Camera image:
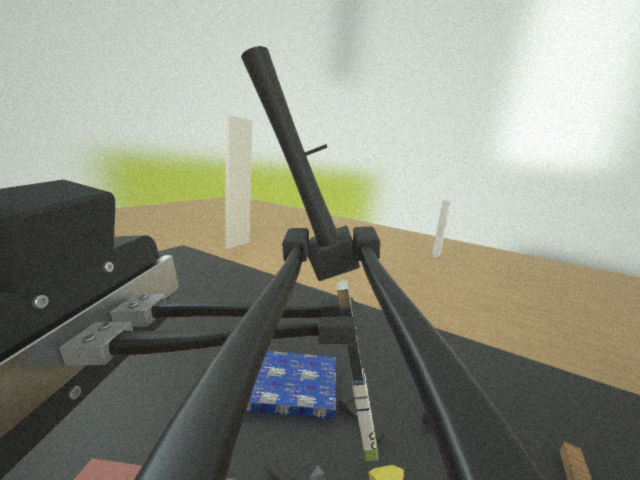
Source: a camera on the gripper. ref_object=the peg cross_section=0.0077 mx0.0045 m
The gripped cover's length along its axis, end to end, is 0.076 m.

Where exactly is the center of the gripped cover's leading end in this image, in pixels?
[338, 264]

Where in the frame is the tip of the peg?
[342, 285]

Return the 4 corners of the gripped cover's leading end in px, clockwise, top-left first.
[319, 260], [355, 248], [360, 268], [318, 282]

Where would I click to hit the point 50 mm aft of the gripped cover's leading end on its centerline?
[288, 137]

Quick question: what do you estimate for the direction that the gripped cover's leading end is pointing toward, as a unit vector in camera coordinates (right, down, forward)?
[0.35, 0.88, 0.32]

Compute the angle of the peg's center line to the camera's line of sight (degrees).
64.6°

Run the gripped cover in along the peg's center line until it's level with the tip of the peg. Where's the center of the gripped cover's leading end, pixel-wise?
[342, 290]

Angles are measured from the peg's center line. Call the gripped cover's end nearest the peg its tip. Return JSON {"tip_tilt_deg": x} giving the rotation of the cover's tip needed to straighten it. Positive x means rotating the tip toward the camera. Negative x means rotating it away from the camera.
{"tip_tilt_deg": 2.9}

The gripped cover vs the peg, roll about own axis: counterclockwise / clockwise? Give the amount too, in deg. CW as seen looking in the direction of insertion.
counterclockwise, 1.9°

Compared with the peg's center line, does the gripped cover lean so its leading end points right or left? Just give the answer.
right

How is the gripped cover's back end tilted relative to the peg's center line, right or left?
left

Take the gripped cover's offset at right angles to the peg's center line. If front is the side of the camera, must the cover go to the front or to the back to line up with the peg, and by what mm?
To the back, 4.4 mm.

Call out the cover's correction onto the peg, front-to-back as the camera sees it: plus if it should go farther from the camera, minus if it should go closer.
+4.4 mm
